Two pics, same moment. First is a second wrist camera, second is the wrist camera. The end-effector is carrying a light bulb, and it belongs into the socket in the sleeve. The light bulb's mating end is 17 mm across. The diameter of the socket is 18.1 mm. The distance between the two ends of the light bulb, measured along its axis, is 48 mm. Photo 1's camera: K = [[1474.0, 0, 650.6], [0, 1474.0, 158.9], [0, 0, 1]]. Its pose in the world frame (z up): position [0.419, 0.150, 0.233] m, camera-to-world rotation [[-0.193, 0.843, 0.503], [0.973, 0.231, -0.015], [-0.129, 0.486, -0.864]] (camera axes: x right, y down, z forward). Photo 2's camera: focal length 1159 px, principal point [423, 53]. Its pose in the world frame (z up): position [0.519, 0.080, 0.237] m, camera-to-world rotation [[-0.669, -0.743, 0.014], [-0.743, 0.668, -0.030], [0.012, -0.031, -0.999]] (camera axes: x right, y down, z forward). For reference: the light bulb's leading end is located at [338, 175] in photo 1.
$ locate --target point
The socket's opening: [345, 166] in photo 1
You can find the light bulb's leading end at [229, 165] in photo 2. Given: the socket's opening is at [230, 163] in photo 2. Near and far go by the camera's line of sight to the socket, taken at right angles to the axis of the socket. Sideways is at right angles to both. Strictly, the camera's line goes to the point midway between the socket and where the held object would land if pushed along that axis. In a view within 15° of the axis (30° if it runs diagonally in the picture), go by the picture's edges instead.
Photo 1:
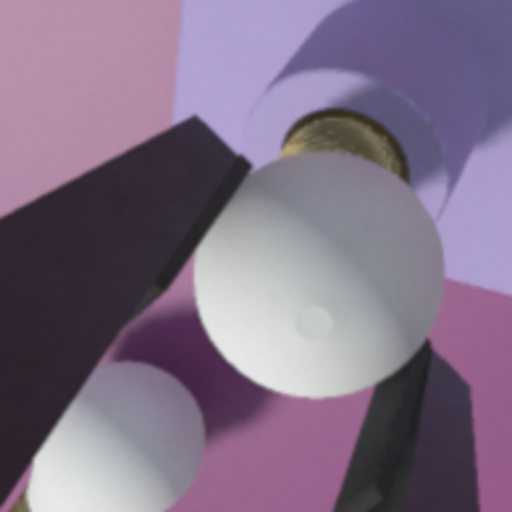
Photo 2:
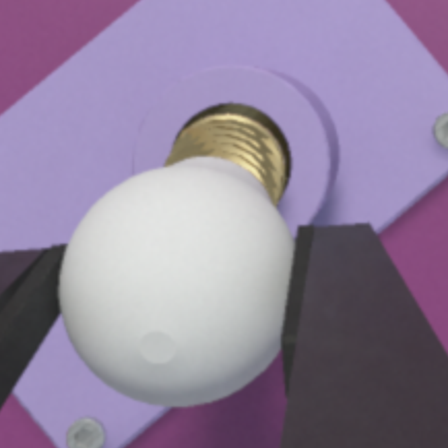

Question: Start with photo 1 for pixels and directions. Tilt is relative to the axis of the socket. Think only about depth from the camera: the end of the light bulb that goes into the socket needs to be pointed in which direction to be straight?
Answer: Toward the camera
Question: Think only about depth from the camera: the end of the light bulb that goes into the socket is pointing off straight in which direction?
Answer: Away from the camera
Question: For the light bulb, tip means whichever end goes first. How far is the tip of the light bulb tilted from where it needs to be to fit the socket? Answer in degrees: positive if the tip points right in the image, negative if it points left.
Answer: -7°
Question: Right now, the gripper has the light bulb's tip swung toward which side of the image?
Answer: Left
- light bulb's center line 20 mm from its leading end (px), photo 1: [329, 227]
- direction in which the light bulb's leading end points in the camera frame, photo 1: [-0.15, -0.31, 0.94]
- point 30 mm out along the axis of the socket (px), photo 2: [192, 179]
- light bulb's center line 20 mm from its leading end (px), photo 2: [204, 227]
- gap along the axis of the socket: 2.7 mm
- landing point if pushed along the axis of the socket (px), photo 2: [232, 164]
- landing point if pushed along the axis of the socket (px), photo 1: [344, 165]
